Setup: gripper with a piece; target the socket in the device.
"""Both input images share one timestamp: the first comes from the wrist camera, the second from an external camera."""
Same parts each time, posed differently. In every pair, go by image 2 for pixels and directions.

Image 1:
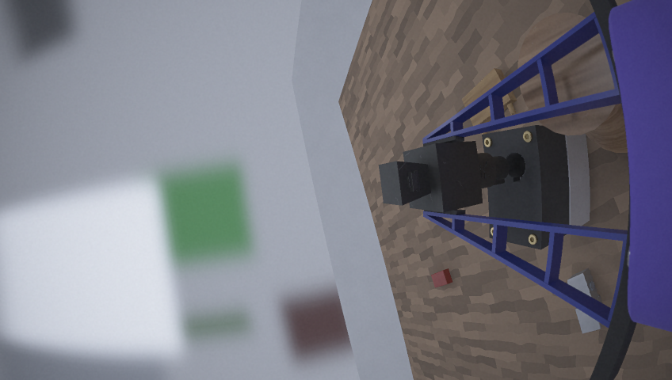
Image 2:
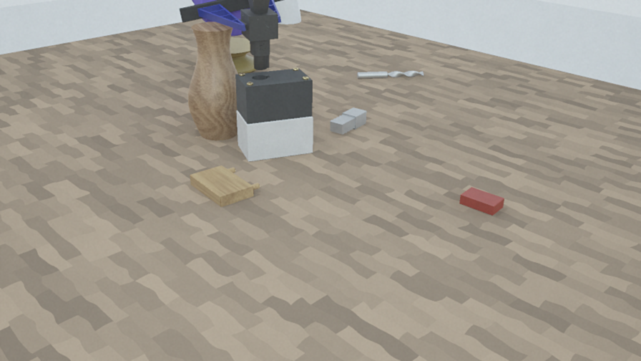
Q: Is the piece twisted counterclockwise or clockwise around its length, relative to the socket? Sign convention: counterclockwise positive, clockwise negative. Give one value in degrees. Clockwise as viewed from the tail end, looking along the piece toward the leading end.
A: 1.7
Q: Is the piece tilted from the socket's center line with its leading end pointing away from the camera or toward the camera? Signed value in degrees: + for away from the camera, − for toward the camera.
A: 1.6
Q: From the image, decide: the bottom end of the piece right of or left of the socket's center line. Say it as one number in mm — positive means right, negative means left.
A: 0.9
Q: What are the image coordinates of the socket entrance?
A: (259, 77)
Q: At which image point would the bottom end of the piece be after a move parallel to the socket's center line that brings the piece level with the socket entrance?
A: (260, 78)
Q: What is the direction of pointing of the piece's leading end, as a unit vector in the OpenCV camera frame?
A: [-0.02, 0.88, 0.47]

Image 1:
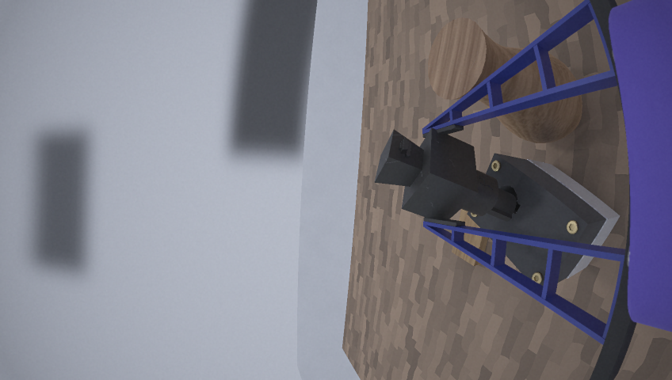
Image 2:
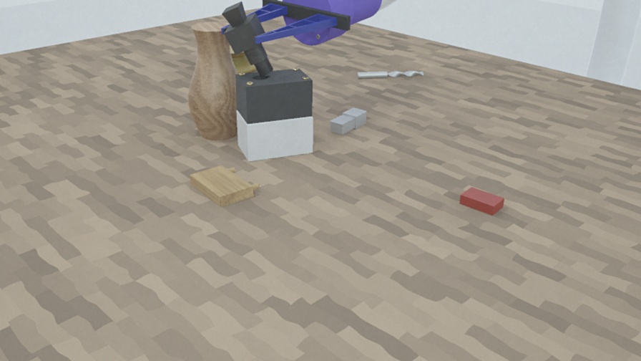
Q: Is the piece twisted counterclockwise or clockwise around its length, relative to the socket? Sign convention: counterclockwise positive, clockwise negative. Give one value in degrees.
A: -27.2
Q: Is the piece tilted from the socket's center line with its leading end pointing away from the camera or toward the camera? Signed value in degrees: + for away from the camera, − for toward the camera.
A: 0.2
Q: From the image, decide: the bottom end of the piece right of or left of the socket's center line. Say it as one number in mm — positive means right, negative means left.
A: 5.9
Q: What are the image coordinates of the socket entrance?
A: (259, 77)
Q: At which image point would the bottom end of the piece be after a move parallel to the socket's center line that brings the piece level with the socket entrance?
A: (265, 77)
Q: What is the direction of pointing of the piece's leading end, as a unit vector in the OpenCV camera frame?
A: [0.41, 0.80, 0.44]

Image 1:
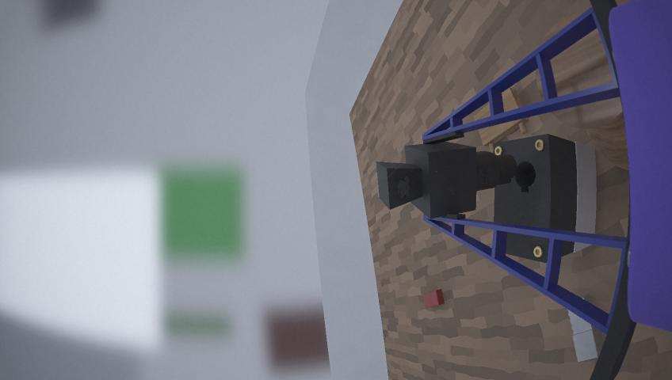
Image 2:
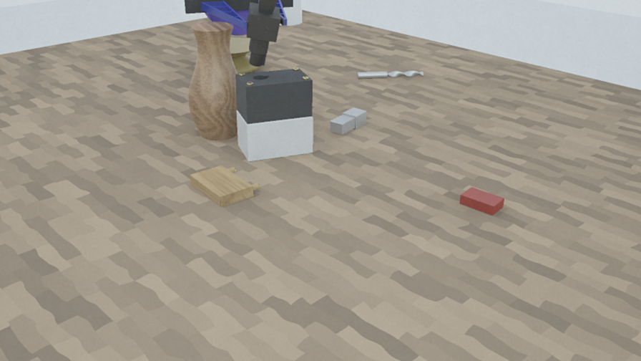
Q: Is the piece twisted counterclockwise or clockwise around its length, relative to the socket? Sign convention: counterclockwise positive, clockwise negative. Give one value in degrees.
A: -13.4
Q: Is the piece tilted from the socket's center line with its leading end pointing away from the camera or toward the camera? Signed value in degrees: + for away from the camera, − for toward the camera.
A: 10.3
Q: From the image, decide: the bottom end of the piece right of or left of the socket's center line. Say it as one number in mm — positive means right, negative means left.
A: -3.8
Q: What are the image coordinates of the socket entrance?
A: (259, 77)
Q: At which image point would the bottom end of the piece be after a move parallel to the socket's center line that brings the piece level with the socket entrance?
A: (256, 77)
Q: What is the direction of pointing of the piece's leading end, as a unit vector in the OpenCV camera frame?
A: [-0.22, 0.79, 0.57]

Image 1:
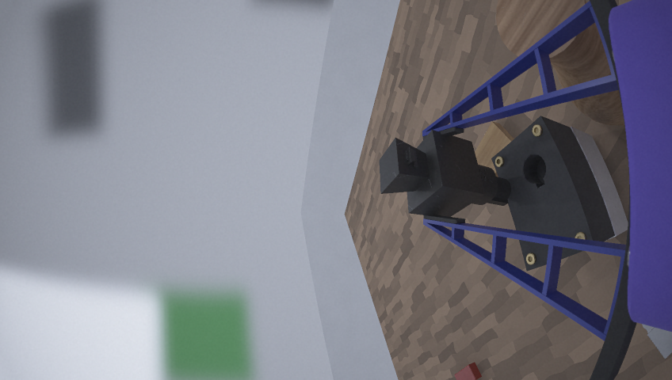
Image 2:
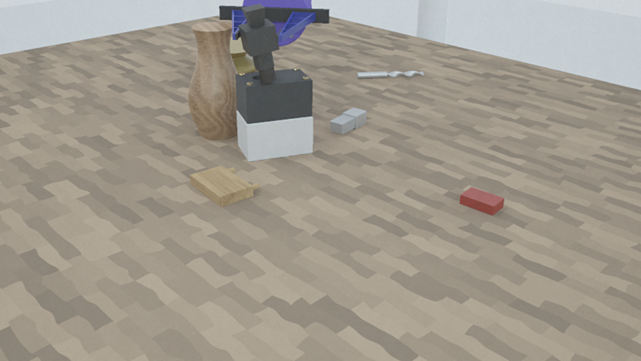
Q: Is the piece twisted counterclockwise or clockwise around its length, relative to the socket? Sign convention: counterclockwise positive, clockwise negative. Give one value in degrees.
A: 0.1
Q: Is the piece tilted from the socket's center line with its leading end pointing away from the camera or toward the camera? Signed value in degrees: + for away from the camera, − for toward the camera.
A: 2.3
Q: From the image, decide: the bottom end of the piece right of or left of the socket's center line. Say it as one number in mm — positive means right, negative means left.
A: 7.0
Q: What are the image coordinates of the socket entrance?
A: (259, 77)
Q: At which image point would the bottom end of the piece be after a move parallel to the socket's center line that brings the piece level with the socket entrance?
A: (267, 84)
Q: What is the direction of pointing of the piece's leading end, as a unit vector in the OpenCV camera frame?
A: [0.14, 0.86, 0.49]

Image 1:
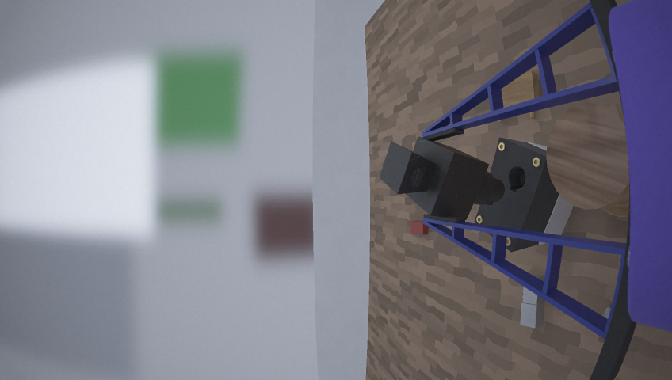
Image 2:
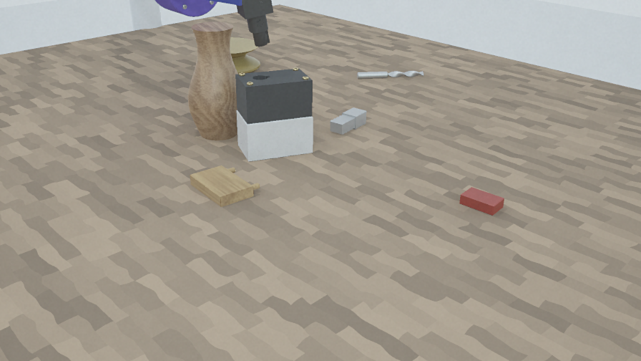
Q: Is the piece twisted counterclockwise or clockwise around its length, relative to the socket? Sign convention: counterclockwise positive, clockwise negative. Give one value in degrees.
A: 1.1
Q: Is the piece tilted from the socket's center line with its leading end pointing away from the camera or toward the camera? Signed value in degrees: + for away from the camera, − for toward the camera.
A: 3.3
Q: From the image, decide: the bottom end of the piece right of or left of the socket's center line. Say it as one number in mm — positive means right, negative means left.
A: 2.4
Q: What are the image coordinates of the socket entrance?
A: (259, 77)
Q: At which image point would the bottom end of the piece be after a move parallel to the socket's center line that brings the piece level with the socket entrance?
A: (262, 74)
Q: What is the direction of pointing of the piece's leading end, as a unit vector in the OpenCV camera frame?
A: [0.13, 0.85, 0.51]
